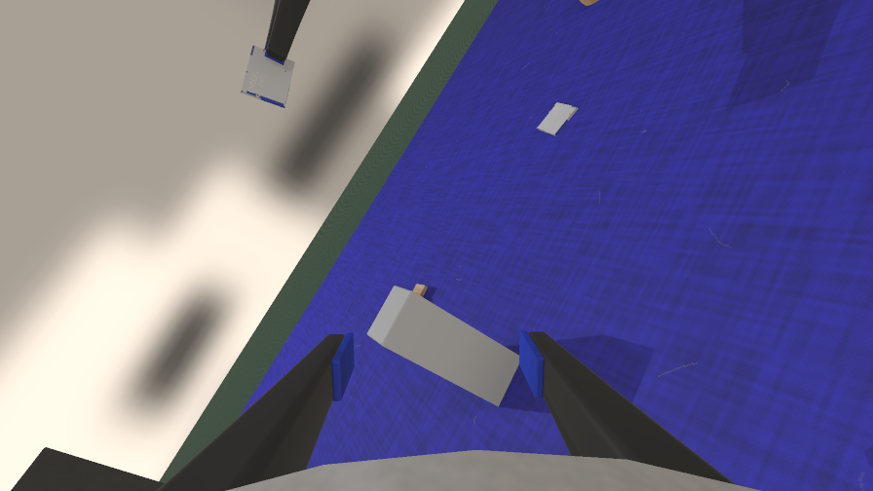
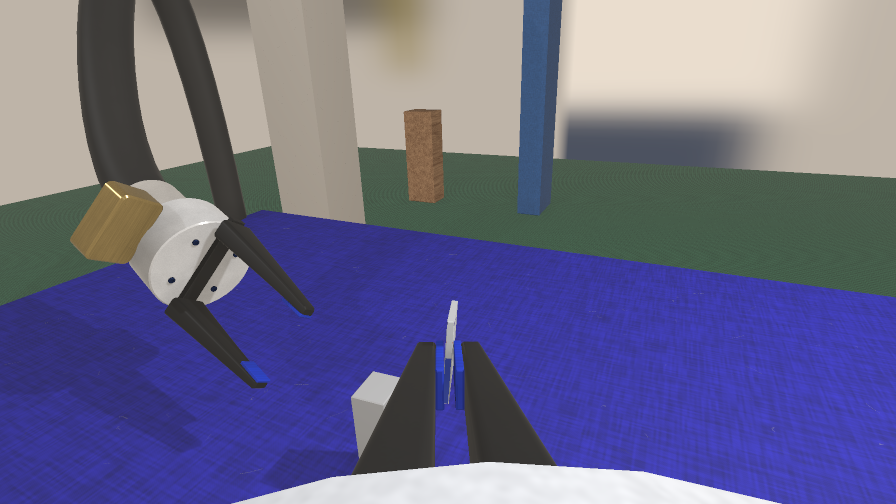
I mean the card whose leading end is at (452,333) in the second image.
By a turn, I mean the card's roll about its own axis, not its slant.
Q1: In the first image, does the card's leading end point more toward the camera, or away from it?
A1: Toward
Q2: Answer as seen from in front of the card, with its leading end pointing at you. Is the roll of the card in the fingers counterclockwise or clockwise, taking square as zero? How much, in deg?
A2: 4 degrees counterclockwise
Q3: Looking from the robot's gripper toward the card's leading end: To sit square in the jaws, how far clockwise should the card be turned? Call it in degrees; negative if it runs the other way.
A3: -4
